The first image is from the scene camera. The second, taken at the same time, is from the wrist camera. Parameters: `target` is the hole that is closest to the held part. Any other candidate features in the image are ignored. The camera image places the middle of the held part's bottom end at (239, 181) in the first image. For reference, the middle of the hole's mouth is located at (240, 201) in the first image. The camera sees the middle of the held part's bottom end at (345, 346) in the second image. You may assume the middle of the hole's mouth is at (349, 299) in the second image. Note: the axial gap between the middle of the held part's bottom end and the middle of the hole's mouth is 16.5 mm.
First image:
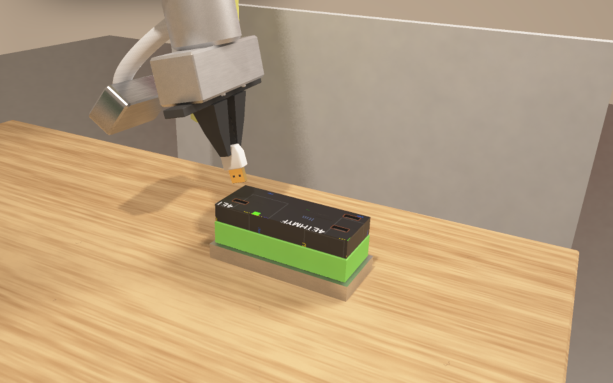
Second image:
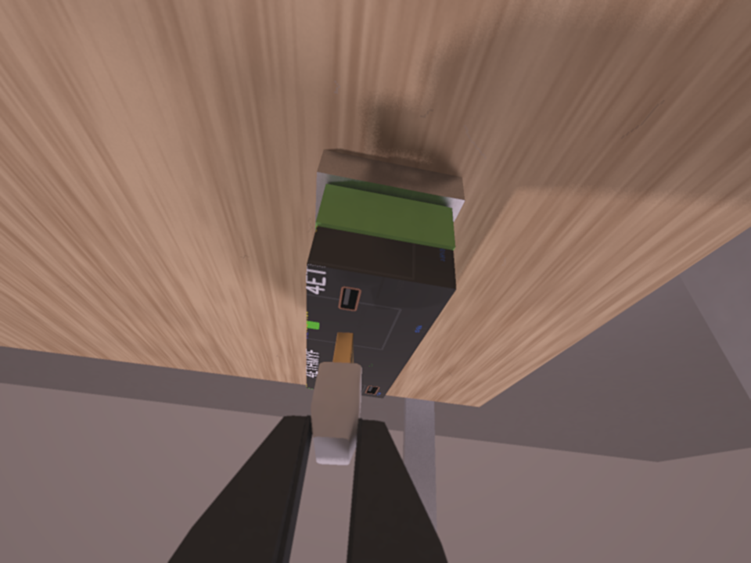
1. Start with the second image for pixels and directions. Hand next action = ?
Tilt the held part's tail end 17° farther from the camera, pivoting on its tip. Roll it 8° clockwise, as seen from its tail end. Shift the held part 1.1 mm left and 0.9 mm farther from the camera. Then guide it straight in.
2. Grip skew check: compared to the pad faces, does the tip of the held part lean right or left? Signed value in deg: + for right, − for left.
-1
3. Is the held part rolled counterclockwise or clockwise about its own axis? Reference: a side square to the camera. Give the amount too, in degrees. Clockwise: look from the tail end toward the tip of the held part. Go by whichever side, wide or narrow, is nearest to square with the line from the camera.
Counterclockwise, 6°
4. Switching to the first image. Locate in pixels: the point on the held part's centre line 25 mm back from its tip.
(231, 151)
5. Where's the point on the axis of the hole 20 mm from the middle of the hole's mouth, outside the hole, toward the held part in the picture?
(240, 178)
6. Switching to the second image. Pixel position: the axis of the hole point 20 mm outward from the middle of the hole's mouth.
(340, 358)
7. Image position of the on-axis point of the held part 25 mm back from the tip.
(334, 430)
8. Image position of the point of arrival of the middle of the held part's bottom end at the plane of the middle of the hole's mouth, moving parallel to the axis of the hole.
(352, 298)
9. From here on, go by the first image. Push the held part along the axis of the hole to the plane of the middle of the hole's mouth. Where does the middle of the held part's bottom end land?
(240, 200)
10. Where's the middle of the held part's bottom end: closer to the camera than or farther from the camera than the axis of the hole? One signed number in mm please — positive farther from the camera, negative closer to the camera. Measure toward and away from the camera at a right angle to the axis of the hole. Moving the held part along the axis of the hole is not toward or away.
1.4
